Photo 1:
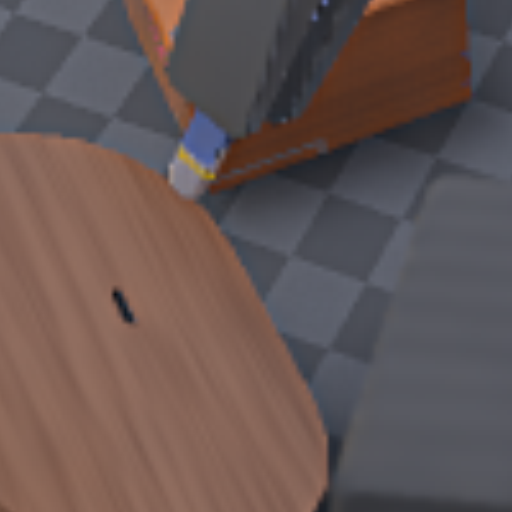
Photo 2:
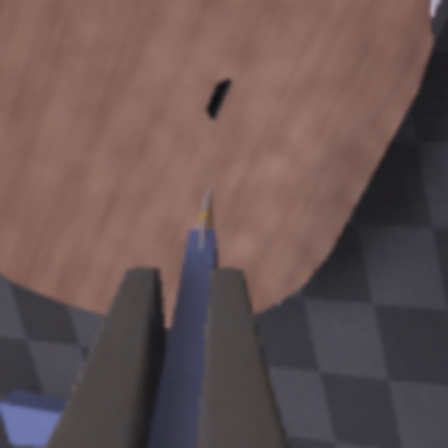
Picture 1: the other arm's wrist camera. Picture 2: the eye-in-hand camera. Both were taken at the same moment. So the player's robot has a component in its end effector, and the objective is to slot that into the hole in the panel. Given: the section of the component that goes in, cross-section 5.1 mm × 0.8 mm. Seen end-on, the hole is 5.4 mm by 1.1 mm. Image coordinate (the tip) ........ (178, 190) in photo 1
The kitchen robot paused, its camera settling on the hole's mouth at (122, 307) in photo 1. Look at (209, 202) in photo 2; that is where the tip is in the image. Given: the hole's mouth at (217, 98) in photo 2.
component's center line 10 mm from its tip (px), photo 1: (214, 126)
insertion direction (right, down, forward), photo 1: [-0.51, 0.70, 0.51]
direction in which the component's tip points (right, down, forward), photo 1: [-0.51, 0.70, 0.51]
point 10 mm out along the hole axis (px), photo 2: (209, 160)
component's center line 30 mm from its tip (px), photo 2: (180, 442)
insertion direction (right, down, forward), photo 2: [0.03, -0.73, 0.68]
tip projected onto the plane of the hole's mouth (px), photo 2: (223, 88)
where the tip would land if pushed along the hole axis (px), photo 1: (118, 297)
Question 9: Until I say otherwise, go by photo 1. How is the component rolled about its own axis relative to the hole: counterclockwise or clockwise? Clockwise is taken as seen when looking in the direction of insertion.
counterclockwise
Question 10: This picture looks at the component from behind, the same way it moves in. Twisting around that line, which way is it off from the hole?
Counterclockwise.
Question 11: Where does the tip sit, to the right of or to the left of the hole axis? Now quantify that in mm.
left, 0.9 mm
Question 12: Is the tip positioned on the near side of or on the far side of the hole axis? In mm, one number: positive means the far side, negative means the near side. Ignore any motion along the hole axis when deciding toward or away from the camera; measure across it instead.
1.2
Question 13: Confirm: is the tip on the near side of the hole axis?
no
